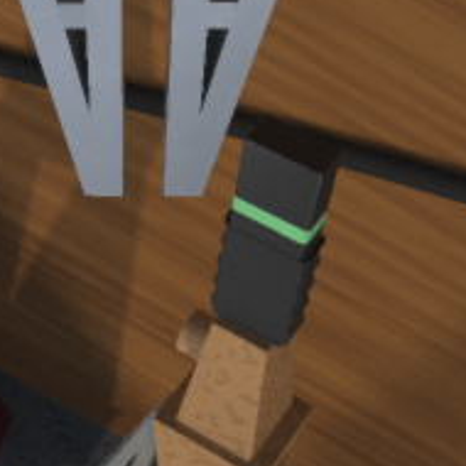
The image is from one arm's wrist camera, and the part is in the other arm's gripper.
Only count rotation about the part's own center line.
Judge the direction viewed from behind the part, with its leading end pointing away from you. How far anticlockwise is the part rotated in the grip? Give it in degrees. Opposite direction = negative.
4
